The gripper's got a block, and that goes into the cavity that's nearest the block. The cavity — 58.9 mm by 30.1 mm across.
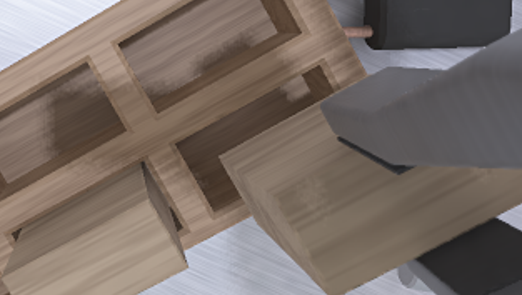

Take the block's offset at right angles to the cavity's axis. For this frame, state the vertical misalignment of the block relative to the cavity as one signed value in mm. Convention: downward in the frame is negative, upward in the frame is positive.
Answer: +1.5 mm
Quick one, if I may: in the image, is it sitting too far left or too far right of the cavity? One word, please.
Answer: right
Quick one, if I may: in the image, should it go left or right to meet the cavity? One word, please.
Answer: left
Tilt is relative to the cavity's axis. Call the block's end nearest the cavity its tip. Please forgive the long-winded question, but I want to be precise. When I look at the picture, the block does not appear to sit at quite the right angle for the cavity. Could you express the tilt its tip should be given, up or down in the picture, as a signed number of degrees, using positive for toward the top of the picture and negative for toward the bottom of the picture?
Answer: +5°
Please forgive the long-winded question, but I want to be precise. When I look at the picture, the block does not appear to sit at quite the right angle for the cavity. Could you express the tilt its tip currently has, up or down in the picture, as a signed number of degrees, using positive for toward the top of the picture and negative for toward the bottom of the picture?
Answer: -5°
